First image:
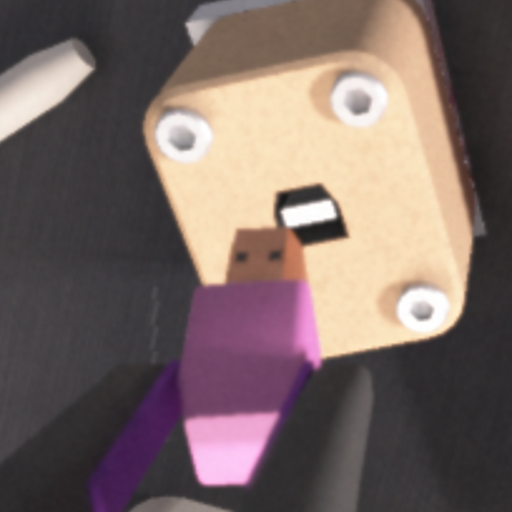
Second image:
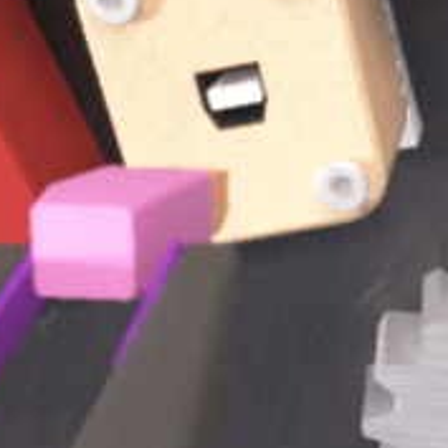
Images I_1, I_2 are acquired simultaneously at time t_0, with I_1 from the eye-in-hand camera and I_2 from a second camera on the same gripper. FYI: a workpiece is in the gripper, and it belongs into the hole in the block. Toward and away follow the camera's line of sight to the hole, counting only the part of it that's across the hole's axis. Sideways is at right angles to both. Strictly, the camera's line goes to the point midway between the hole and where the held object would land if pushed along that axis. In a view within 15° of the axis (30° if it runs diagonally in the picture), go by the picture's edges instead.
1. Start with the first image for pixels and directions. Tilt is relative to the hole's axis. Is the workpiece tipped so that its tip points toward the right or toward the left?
Its tip points toward the left.

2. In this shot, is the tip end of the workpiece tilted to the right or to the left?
It's tilted to the left.

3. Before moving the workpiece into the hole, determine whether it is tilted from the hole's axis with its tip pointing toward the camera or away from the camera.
toward

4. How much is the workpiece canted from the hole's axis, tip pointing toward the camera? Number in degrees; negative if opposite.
7

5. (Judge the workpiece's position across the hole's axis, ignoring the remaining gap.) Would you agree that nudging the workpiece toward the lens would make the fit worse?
Yes

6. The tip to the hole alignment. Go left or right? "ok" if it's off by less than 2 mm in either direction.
right

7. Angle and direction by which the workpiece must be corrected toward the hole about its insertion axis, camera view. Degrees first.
11° counterclockwise

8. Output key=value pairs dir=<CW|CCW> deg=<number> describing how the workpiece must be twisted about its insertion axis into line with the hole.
dir=CCW deg=11
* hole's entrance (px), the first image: (308, 216)
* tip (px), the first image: (267, 253)
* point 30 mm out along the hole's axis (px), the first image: (265, 325)
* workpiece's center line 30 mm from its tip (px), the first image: (245, 434)
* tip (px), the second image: (195, 200)
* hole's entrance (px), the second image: (233, 97)
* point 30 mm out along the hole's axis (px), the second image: (176, 168)
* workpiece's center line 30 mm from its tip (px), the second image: (91, 248)
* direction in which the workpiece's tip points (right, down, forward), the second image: [0.12, -0.22, 0.97]
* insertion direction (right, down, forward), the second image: [0.04, -0.39, 0.92]
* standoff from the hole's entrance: 24 mm
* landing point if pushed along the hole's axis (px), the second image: (237, 140)
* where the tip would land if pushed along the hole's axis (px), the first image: (301, 174)
